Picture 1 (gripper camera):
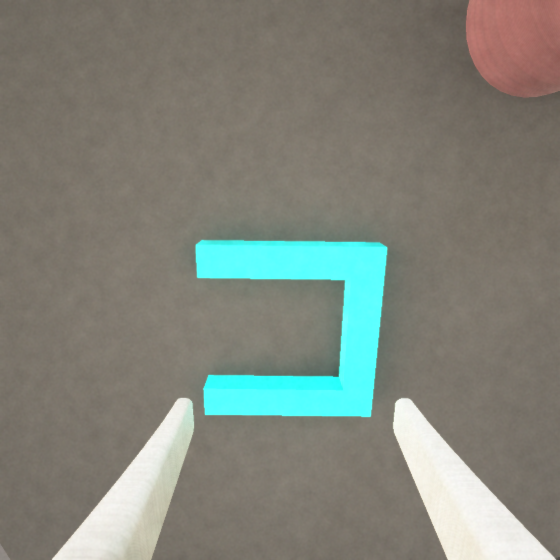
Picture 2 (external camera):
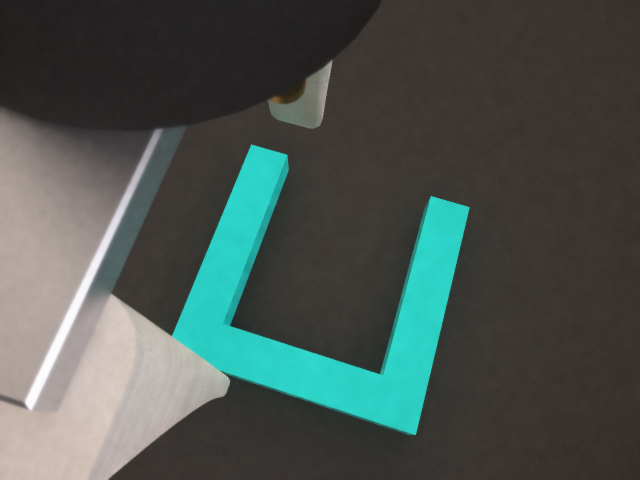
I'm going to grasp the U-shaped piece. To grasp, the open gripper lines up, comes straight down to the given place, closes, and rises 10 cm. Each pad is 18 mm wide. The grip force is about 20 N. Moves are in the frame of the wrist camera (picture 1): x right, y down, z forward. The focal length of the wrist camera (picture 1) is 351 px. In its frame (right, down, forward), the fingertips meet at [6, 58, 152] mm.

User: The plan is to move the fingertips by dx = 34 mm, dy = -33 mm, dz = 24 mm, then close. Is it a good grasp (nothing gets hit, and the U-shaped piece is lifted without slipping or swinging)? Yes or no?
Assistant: Yes

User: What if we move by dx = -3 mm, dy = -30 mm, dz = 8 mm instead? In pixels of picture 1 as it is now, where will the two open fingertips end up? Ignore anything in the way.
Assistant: [190, 342] and [381, 342]

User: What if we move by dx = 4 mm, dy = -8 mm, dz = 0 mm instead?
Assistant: [201, 395] and [403, 395]

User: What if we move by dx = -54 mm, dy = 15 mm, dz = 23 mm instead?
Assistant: [95, 426] and [270, 426]

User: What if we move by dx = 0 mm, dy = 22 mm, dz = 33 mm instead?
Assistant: [208, 432] and [374, 433]

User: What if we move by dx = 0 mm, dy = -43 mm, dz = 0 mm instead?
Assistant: [193, 314] and [394, 315]
